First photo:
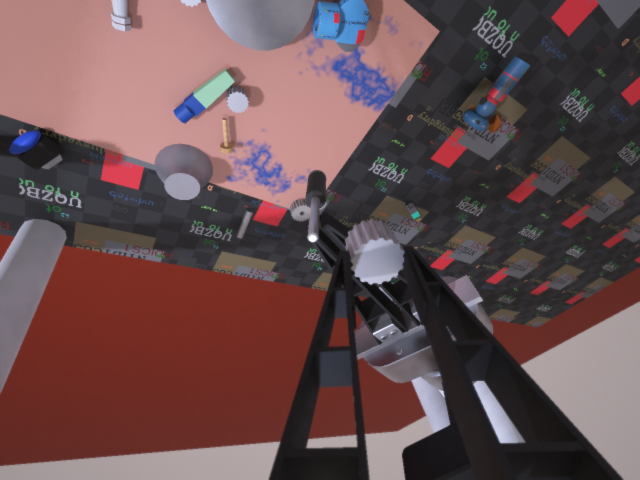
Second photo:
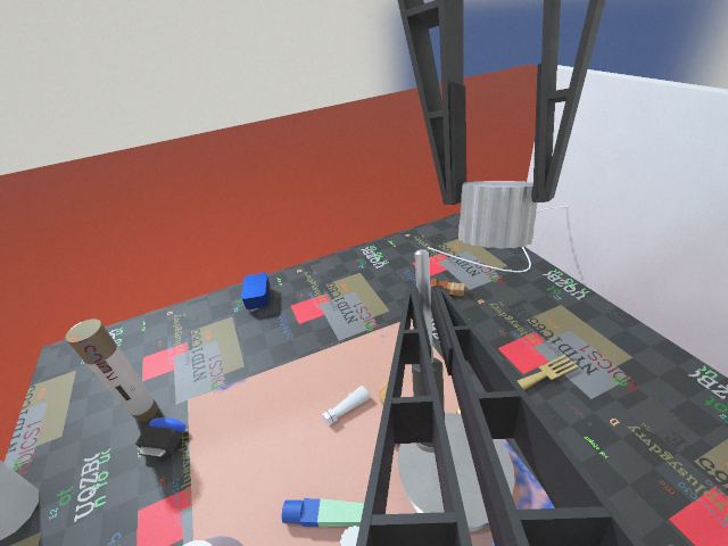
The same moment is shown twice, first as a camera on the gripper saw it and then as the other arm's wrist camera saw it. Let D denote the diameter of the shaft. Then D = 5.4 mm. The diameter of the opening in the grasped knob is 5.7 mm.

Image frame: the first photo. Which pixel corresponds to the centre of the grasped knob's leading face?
(369, 241)
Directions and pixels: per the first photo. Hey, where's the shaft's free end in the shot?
(312, 238)
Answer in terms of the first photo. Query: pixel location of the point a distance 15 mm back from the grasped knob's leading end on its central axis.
(376, 258)
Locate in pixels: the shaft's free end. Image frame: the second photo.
(421, 250)
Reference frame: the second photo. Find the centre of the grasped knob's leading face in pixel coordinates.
(494, 239)
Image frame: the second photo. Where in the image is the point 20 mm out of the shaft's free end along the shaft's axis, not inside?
(419, 197)
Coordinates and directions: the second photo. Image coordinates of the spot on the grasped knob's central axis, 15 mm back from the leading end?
(498, 194)
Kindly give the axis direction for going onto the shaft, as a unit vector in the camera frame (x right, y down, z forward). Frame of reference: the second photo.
[0.09, 0.95, 0.28]
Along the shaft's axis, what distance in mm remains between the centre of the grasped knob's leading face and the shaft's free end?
5 mm
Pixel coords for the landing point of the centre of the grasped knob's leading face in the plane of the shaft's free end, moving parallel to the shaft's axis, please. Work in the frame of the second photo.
(494, 254)
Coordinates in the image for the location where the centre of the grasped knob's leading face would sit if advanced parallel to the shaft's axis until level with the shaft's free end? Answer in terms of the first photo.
(368, 236)
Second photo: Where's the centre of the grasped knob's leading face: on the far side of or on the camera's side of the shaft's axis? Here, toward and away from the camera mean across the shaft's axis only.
camera's side
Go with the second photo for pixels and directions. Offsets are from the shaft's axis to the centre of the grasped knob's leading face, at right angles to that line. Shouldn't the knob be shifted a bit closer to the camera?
No
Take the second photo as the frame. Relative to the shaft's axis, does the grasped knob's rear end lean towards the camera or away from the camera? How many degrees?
towards, 1°
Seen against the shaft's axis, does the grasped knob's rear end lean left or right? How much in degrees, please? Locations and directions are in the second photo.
right, 5°
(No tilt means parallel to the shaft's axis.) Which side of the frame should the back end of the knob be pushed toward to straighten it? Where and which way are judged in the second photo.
Left
